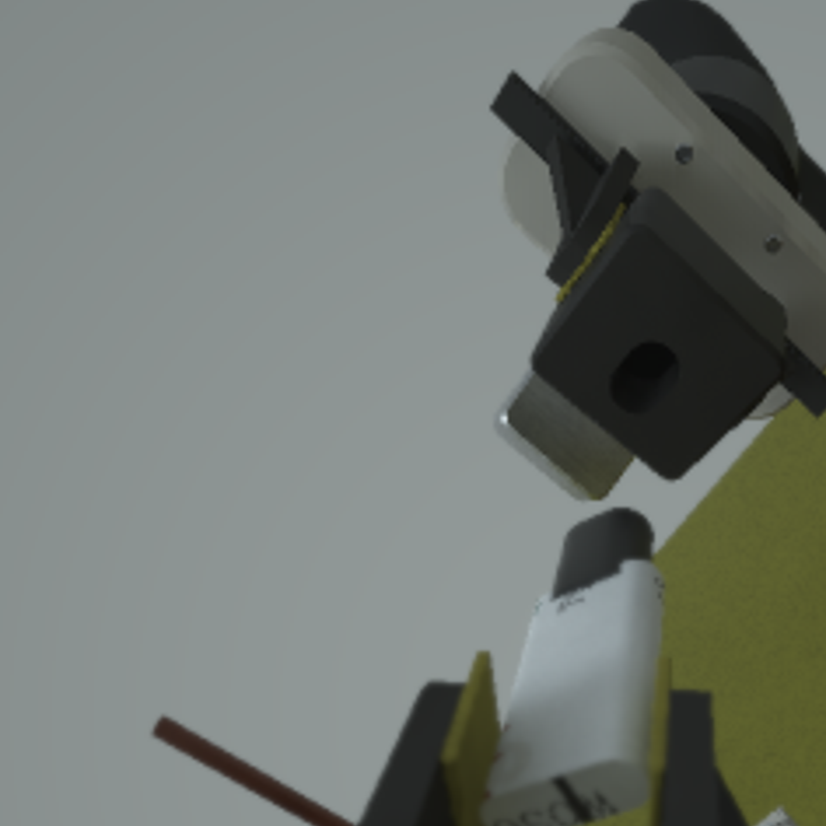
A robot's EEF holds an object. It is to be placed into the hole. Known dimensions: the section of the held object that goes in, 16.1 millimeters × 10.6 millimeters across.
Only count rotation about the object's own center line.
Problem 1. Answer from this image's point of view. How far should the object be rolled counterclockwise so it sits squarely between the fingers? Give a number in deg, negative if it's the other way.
-26
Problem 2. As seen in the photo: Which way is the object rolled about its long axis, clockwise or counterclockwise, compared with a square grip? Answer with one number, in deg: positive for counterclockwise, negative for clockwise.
26
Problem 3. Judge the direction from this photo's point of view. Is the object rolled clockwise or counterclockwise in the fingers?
counterclockwise
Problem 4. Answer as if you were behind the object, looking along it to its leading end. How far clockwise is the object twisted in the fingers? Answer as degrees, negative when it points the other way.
-26
